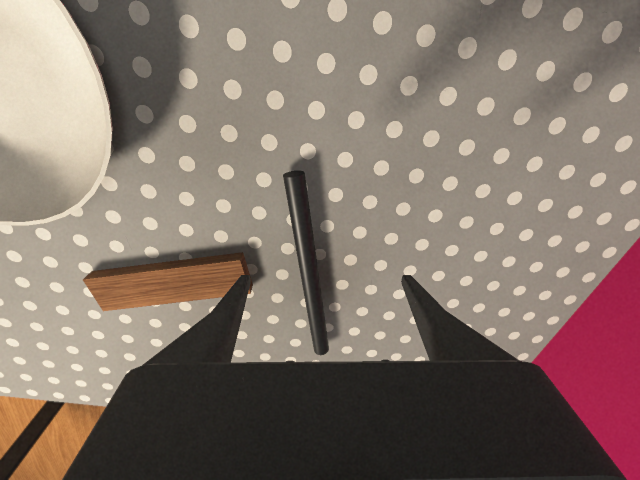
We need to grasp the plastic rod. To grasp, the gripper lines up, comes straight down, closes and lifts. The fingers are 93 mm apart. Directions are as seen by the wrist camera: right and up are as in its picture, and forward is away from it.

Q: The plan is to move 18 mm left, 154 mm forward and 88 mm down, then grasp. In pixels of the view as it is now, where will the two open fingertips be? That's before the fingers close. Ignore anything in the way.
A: (265, 338) and (348, 338)

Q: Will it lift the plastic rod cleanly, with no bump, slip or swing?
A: Yes.
